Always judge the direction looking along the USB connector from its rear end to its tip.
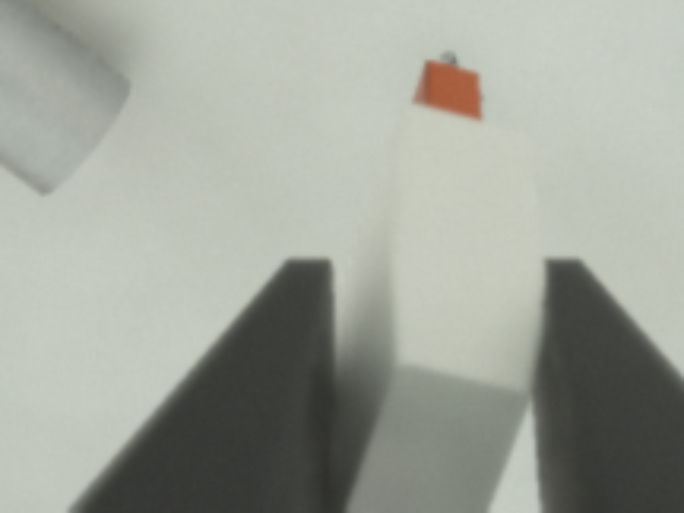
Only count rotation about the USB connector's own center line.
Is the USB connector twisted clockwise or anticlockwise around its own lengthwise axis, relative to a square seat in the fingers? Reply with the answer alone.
Clockwise
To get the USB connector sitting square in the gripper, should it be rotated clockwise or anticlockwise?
Anticlockwise
